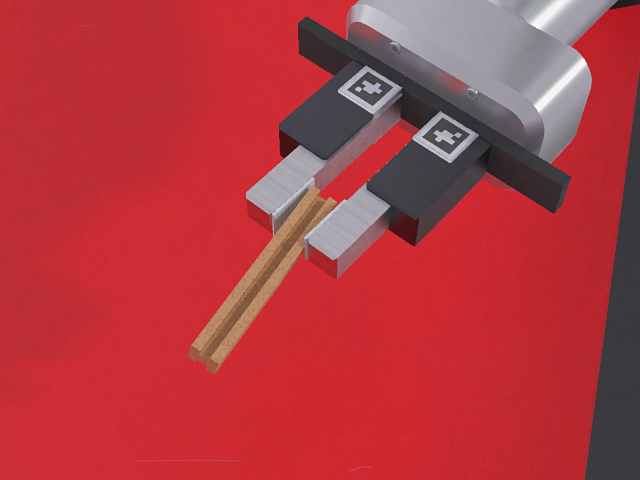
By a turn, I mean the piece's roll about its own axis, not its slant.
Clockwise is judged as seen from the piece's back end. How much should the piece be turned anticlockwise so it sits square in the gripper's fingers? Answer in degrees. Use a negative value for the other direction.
-16
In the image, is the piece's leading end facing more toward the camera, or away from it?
Toward
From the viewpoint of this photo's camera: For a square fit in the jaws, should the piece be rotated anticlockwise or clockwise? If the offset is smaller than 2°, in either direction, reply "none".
Anticlockwise
